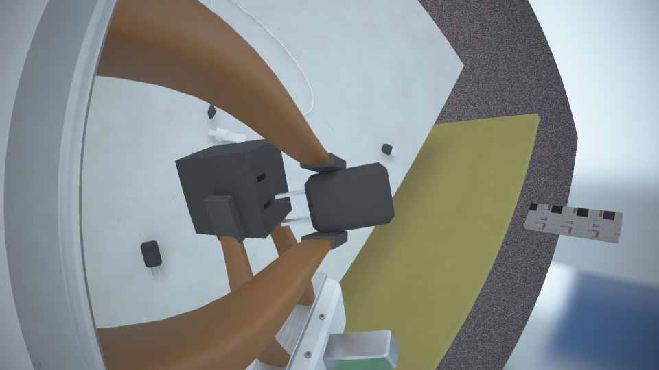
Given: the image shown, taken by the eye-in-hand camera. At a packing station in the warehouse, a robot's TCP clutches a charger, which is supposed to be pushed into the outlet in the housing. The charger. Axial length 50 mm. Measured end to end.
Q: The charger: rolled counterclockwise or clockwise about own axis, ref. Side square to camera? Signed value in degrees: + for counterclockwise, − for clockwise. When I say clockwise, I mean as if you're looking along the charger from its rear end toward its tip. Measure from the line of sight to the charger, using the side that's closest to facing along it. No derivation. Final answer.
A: 9
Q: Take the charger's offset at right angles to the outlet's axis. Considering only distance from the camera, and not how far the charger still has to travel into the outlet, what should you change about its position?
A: Move it closer to the camera
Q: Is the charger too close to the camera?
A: No.
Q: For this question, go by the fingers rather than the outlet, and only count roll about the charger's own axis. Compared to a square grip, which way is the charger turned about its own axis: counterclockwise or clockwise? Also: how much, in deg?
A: 11° counterclockwise
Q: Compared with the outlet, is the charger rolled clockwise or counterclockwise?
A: clockwise
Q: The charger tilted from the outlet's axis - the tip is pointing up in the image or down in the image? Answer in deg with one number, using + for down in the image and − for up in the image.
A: 8
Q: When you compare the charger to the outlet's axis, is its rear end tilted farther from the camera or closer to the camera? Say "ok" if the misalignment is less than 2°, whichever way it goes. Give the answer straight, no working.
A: farther
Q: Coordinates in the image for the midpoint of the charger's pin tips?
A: (279, 209)
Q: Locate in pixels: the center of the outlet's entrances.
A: (264, 191)
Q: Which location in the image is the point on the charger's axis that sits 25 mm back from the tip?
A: (332, 201)
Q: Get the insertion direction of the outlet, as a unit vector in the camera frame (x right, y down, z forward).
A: [-0.95, 0.03, 0.30]
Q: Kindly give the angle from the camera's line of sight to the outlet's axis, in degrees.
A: 59
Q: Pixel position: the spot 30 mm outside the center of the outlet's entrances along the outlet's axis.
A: (329, 189)
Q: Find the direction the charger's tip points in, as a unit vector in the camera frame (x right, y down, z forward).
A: [-0.97, 0.17, 0.18]
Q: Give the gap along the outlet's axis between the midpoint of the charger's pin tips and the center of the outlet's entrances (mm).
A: 3
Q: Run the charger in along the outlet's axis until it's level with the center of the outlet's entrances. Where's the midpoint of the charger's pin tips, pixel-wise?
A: (273, 209)
